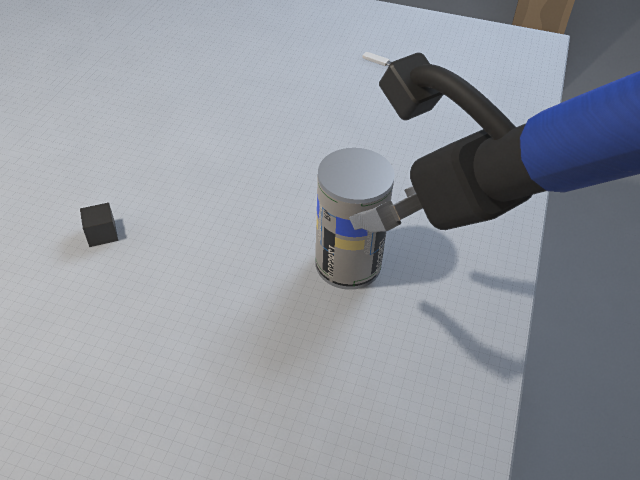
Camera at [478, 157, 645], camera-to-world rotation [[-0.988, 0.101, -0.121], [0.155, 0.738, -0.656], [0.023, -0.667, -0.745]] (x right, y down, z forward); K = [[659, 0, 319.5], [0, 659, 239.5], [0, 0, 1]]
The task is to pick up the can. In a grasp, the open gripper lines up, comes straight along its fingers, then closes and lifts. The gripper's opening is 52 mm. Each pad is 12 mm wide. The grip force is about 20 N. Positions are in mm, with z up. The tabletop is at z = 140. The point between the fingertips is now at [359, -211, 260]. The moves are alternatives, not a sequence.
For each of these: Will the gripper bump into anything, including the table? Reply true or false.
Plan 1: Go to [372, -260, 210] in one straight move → true
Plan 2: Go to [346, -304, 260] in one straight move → true
